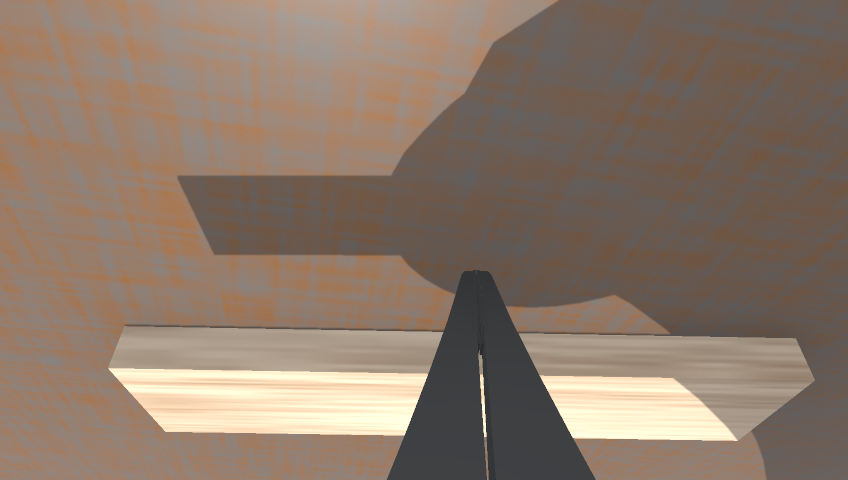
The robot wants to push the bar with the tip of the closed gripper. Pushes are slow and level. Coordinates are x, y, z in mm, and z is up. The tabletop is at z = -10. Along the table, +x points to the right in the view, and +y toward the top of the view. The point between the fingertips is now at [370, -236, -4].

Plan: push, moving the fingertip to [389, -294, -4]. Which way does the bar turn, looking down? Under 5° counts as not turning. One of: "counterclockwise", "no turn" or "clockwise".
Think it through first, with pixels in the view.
The push goes from [475, 276] to [523, 391].
In the view, it goes mostly down.
The center of mass is at [457, 388].
The push's line passes right of the center of mass.
Pushing down, right of the center of mass, turns it clockwise.
Answer: clockwise
